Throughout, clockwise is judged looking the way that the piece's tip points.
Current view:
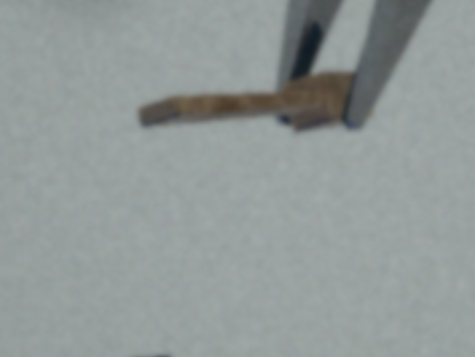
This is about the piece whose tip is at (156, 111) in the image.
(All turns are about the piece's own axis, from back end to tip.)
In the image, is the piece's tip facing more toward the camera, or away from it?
toward
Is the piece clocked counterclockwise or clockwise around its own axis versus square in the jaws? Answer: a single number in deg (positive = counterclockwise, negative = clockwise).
-19
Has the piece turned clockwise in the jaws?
yes
